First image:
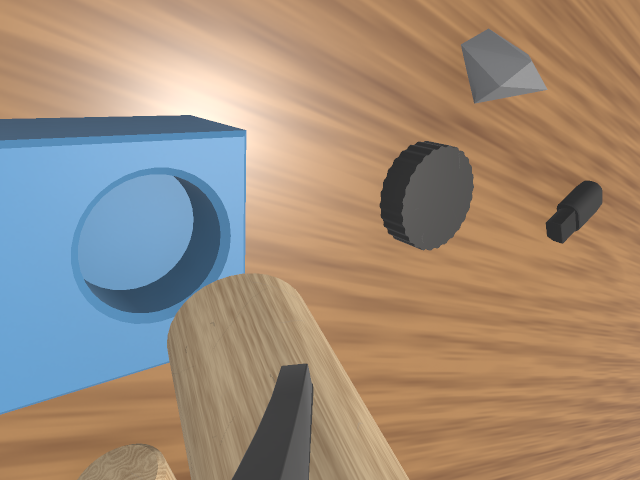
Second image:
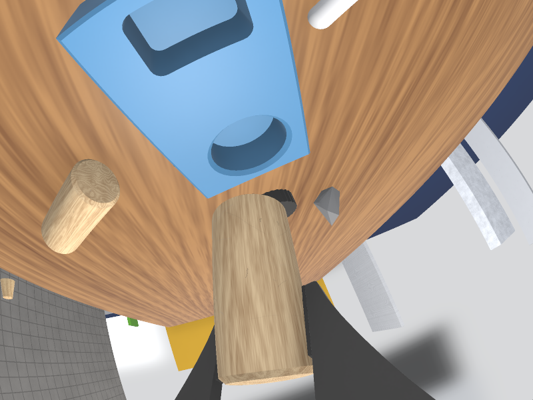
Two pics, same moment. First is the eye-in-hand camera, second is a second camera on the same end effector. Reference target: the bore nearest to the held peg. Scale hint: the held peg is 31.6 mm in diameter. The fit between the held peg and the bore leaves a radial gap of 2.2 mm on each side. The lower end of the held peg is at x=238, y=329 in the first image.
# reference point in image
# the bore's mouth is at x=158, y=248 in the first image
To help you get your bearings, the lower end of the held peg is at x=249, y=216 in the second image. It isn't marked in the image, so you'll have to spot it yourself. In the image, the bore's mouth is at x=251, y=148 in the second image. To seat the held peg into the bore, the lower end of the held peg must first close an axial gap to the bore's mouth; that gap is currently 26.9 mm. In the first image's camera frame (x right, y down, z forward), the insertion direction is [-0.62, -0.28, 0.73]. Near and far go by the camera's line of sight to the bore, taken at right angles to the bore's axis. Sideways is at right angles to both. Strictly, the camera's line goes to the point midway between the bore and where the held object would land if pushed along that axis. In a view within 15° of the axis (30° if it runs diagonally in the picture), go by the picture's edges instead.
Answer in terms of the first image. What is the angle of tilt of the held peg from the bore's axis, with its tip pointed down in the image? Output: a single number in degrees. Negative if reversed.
-18

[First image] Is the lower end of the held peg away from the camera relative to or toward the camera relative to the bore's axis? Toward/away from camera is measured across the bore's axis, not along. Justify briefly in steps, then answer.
The first image: tip at x=238, y=329, bore at x=158, y=248
The second image: tip at x=249, y=216, bore at x=251, y=148
Let g be the gap along the axis, d the offset away from the first image's camera, and s the offset downward in the first image
s ≈ 3.1 mm
In the first image it looks 25.0 mm out along the axis: 0.48 g + 0.88 d - 0.02 s = 25.0
In the second image it looks 26.0 mm out along the axis: 0.79 g + 0.44 d - 0.43 s = 26.0
Solving: g = 26.9 mm, d = 13.8 mm
Final answer: away

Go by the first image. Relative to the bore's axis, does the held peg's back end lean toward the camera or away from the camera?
toward
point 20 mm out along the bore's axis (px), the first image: x=193, y=275
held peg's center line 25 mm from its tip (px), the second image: x=255, y=267
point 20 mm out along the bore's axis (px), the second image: x=266, y=184
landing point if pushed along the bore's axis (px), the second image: x=231, y=167
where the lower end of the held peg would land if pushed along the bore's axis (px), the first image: x=187, y=287

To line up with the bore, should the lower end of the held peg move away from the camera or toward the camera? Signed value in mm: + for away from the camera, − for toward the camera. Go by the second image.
-8.4

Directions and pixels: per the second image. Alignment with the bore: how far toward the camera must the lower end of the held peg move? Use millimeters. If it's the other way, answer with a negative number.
8.4

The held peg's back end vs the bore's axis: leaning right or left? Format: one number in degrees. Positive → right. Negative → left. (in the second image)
-10

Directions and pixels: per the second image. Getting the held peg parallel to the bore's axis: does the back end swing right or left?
right
